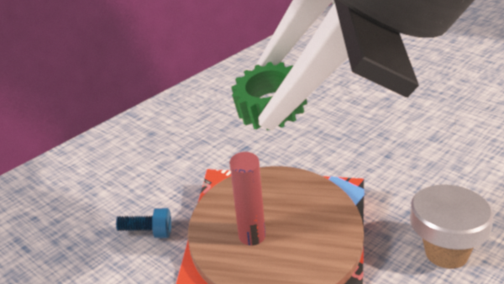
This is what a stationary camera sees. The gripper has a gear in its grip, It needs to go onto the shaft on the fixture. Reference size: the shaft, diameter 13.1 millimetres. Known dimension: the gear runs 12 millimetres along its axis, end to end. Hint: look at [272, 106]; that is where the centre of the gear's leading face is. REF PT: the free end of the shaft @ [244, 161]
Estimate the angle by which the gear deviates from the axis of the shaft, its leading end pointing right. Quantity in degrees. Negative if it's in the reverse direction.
9
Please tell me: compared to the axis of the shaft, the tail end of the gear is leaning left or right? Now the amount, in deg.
Left, 9°
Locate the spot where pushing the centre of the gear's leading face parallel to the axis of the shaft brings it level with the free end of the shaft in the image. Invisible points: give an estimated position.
[276, 166]
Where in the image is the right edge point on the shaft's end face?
[259, 160]
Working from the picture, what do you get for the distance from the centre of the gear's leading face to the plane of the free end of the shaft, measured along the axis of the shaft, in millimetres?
33.8 mm
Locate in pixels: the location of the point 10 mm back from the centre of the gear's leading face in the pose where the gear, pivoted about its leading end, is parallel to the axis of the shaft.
[270, 86]
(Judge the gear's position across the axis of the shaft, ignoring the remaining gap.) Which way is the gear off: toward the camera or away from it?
Toward the camera, 4.6 mm.
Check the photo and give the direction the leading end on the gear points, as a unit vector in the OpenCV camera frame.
[0.26, 0.78, 0.56]
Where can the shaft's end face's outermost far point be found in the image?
[243, 151]
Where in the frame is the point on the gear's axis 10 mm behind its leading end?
[267, 87]
